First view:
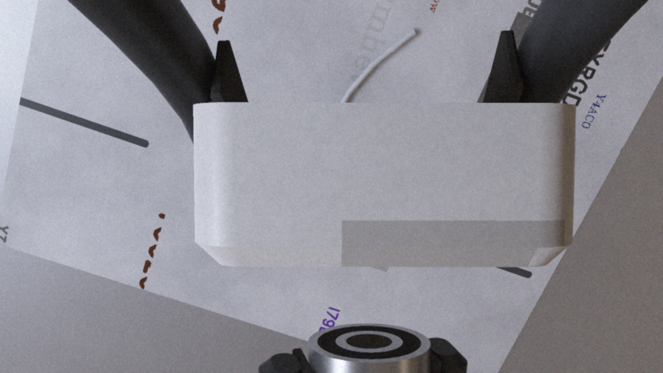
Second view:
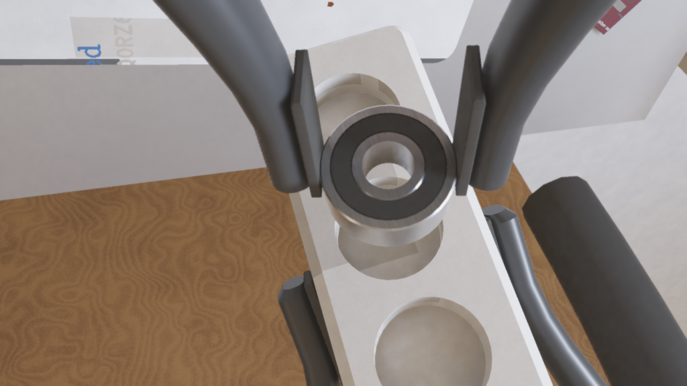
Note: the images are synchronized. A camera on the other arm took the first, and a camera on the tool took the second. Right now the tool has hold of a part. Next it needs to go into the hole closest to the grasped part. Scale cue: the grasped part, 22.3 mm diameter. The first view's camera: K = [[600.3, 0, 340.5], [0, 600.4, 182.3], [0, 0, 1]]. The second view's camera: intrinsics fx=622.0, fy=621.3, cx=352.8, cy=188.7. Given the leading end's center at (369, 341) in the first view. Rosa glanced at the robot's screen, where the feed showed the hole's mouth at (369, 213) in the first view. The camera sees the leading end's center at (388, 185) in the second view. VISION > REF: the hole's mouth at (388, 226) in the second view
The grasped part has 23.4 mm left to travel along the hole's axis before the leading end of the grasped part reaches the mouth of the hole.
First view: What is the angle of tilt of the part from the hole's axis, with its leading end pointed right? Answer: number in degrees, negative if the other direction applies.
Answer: 0
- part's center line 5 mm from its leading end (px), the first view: (368, 367)
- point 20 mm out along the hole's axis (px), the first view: (369, 322)
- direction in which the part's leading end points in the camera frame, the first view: [0.00, -1.00, -0.06]
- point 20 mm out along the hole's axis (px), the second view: (388, 192)
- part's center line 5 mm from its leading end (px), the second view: (388, 174)
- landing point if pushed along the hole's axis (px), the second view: (388, 226)
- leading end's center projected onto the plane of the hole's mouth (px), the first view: (369, 213)
